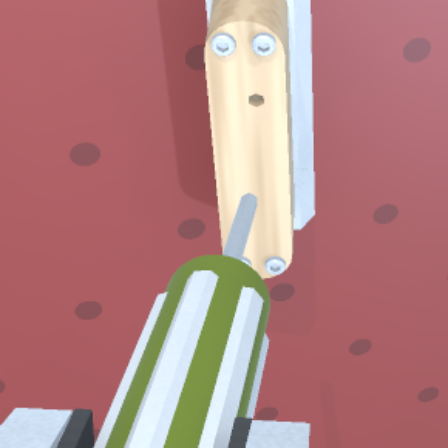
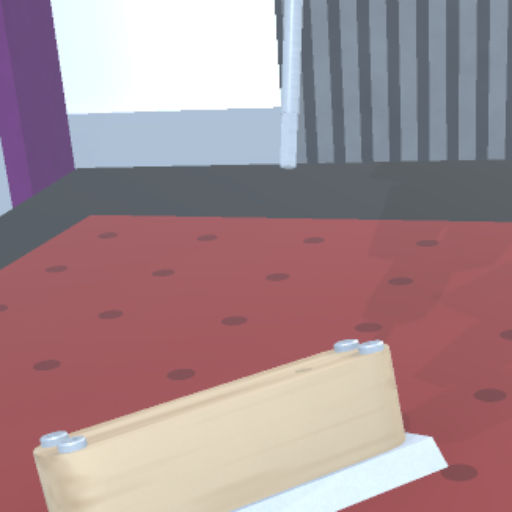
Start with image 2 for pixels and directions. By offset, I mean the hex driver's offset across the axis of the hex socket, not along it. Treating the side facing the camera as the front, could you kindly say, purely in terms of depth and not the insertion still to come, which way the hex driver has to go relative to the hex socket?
Toward the front
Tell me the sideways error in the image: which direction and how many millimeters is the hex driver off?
Right, 4.7 mm
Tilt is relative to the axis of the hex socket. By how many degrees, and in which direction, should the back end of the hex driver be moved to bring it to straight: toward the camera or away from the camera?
12°, toward the camera
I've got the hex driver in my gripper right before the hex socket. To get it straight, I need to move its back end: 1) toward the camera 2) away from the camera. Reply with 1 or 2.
1
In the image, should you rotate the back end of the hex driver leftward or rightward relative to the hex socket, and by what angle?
Leftward, 13°
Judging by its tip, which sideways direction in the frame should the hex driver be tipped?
Right
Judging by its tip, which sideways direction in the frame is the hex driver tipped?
Left
